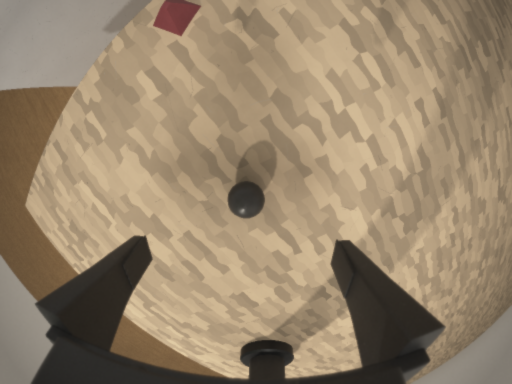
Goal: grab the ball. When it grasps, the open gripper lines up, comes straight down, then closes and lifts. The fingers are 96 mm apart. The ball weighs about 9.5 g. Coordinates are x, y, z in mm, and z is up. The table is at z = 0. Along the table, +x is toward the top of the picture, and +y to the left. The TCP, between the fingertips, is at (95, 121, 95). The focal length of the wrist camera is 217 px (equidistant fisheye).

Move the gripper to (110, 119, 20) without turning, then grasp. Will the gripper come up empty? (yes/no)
yes

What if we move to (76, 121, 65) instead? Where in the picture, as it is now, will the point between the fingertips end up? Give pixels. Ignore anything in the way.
(243, 247)

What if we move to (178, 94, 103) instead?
(306, 65)

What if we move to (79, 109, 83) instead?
(261, 262)

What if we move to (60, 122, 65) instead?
(242, 266)
